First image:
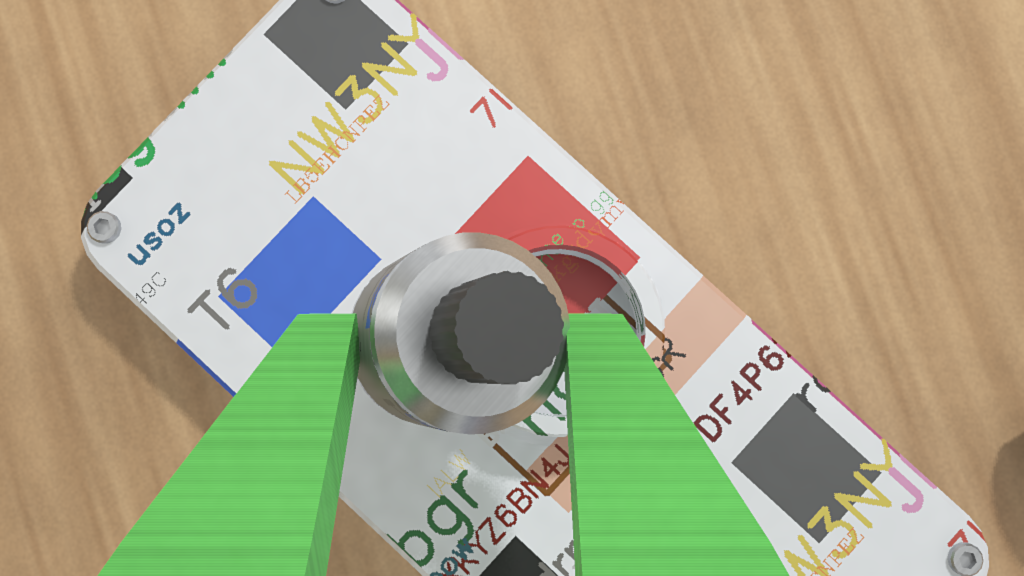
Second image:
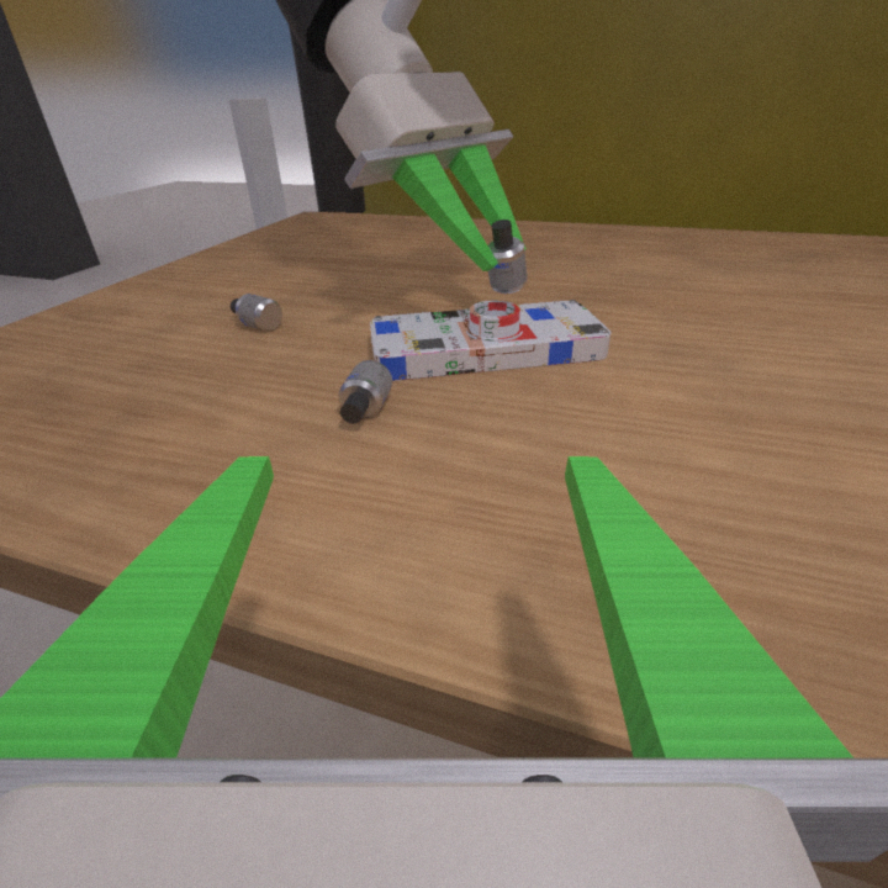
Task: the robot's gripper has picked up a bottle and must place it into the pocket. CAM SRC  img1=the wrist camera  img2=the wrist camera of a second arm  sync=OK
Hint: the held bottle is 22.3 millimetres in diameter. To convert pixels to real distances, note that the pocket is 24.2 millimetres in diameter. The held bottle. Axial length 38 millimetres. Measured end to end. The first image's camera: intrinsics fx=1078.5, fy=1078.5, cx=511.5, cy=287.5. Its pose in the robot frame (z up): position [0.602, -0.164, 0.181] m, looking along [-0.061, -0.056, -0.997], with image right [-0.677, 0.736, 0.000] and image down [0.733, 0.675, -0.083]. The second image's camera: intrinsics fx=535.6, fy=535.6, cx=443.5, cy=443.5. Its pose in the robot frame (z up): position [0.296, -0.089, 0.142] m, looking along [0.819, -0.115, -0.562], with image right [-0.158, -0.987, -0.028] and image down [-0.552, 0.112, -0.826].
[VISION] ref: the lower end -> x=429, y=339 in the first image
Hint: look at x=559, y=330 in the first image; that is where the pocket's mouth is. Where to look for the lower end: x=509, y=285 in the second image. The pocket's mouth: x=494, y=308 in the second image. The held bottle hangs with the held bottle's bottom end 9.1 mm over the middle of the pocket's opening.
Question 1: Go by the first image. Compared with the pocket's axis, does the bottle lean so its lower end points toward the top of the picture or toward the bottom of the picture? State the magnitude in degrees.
0 deg
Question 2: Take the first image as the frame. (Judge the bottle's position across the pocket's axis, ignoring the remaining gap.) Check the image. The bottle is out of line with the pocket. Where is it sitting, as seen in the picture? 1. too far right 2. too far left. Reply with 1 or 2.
2
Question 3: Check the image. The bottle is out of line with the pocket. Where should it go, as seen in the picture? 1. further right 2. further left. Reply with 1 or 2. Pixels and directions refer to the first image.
1
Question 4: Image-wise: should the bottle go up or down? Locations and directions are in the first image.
Up
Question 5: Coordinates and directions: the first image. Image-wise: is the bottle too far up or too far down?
Too far down
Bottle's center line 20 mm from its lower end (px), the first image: x=466, y=333
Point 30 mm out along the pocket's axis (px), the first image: x=571, y=318
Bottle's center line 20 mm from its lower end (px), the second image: x=505, y=254
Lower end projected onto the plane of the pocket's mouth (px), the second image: x=508, y=300
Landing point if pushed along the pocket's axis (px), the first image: x=434, y=341
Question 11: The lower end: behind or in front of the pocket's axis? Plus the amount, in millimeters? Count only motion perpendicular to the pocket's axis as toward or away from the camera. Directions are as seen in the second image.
16 mm behind
